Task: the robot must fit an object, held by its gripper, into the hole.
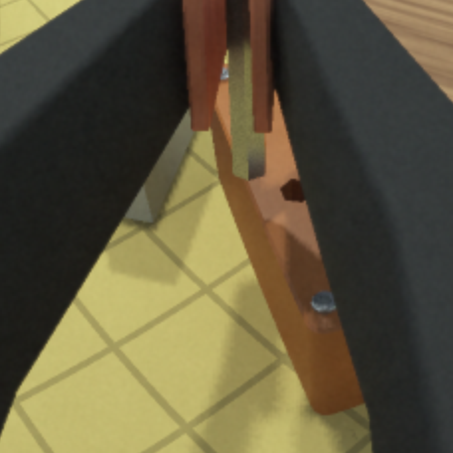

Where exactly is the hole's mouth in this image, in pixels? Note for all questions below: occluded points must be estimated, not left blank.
(296, 190)

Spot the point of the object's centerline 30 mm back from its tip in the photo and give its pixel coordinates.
(244, 22)

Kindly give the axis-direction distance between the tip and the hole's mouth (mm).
11.1 mm

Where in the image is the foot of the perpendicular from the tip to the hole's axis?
(294, 151)

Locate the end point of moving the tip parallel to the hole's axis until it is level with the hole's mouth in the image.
(254, 210)

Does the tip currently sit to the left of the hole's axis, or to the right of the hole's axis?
Left

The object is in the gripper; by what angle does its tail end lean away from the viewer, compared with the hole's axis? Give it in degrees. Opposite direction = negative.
+10

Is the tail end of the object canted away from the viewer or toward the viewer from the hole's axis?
Away

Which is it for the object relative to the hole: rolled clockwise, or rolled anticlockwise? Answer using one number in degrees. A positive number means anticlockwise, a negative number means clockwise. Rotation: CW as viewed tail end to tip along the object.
-19

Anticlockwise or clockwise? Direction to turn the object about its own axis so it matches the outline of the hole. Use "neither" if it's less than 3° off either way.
Anticlockwise

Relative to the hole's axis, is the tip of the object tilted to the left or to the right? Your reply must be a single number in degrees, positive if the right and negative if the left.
-3

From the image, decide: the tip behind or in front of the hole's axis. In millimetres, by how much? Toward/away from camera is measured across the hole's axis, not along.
In front, 4.4 mm

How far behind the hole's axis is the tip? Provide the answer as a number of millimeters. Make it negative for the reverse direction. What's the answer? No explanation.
-4.4
